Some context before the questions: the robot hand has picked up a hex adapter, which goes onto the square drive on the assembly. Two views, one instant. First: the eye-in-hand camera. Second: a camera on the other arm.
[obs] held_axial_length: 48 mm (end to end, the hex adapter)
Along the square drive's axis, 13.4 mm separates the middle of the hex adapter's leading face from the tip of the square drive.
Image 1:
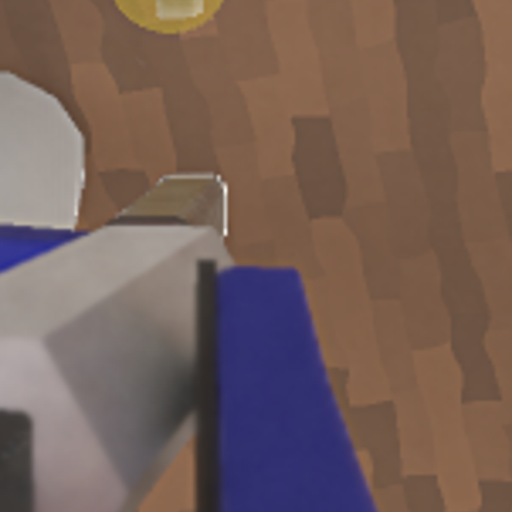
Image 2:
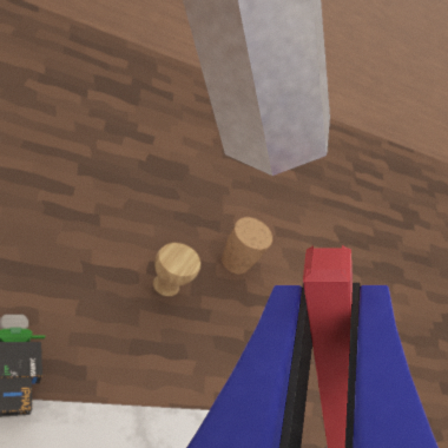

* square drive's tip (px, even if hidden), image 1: (65, 362)
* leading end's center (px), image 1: (162, 315)
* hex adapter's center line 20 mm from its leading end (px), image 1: (99, 366)
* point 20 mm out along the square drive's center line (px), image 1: (22, 415)
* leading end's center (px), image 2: (279, 137)
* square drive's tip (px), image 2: (326, 258)
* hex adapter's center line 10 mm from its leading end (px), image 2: (267, 69)
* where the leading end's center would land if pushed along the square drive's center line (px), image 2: (291, 214)
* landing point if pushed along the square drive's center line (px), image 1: (177, 289)
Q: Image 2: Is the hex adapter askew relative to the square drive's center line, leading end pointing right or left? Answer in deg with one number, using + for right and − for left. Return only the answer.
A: 1
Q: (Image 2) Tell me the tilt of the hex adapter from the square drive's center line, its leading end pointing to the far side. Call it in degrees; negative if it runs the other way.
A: 5
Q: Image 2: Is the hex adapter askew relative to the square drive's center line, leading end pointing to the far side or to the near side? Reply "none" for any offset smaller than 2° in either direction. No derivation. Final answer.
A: far side
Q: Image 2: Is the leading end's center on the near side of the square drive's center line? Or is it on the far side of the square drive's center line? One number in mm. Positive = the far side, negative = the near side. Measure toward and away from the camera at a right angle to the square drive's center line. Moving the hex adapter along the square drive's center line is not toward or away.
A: 9.6
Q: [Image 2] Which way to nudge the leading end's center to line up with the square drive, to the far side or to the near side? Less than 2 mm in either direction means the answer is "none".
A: near side
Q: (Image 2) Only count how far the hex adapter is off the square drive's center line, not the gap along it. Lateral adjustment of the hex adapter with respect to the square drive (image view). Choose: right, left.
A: Right
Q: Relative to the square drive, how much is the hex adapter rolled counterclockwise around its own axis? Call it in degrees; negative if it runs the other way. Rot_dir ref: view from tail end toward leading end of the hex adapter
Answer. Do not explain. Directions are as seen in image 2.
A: -1
